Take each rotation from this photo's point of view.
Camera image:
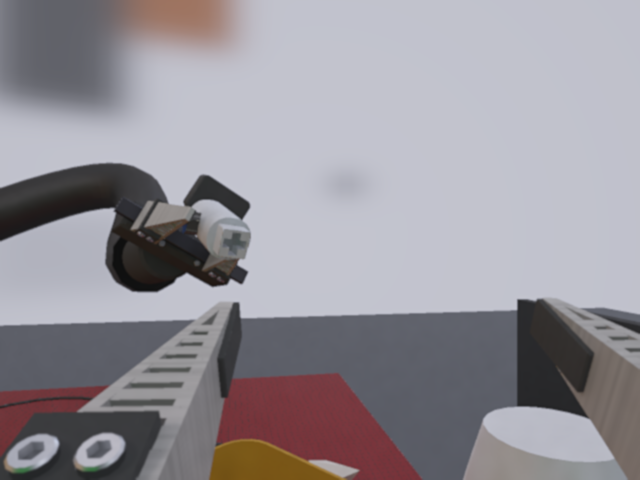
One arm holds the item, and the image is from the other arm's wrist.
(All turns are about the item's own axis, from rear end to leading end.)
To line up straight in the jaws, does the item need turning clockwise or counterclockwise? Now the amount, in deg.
clockwise, 22.7 degrees
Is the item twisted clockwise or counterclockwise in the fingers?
counterclockwise
